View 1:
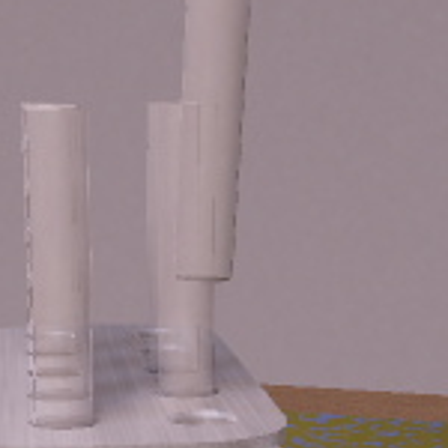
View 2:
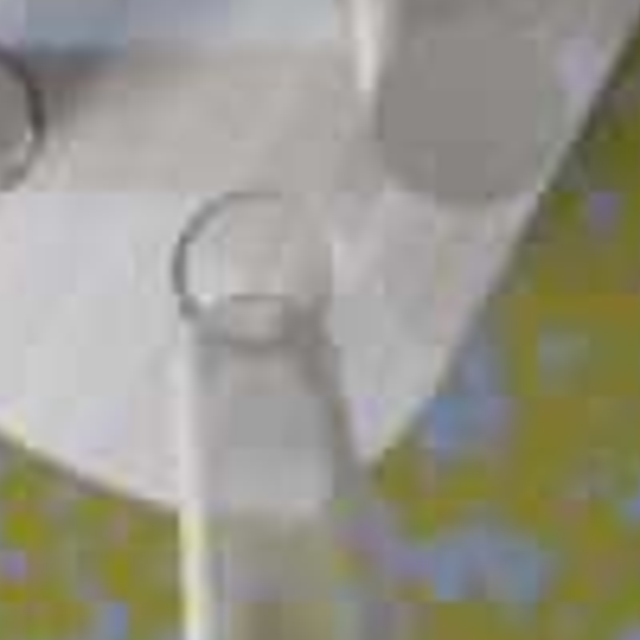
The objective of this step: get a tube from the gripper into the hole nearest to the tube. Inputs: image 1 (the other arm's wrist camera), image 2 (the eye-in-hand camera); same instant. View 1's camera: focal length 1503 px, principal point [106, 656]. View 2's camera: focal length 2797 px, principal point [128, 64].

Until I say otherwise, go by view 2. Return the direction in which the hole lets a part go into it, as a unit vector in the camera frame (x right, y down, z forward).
[0.05, -0.17, 0.98]
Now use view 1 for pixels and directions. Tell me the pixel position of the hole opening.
[201, 418]
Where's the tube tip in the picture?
[202, 278]
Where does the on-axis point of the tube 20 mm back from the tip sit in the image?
[208, 164]
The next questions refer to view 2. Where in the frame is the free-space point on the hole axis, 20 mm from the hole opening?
[258, 344]
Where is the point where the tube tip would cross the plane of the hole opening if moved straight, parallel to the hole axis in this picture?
[259, 274]
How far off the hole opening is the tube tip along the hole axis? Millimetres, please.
26 mm
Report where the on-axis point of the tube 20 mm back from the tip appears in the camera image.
[269, 464]
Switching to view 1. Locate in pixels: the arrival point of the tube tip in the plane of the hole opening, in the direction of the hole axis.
[201, 418]
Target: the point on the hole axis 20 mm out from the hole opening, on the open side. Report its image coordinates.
[202, 311]
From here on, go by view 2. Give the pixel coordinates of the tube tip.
[255, 367]
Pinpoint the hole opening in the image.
[260, 274]
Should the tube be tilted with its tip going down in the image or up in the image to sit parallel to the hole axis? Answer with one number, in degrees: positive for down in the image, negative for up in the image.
0.9
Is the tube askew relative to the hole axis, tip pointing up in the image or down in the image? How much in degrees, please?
0.9° up
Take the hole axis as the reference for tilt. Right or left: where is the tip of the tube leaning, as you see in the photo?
left
